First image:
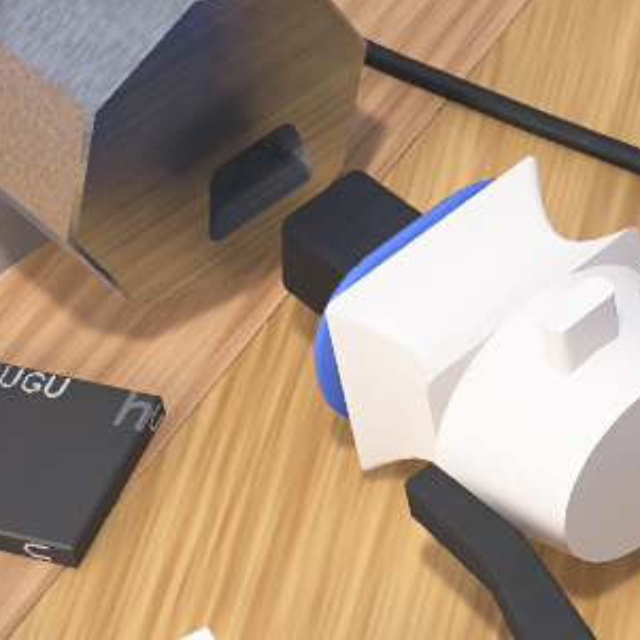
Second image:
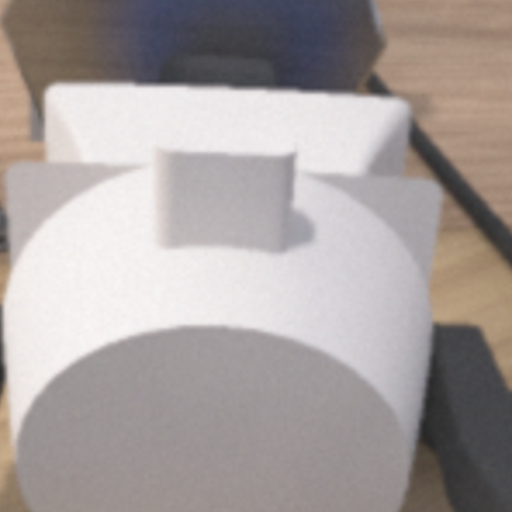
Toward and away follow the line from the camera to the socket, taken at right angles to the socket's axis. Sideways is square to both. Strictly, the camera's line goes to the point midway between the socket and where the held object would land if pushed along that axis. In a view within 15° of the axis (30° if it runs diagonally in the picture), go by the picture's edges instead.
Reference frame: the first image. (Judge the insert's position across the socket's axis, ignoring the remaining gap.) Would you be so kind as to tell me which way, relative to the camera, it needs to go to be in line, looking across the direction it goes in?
Toward the camera
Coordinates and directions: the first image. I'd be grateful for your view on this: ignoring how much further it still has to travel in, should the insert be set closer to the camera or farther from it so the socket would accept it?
closer
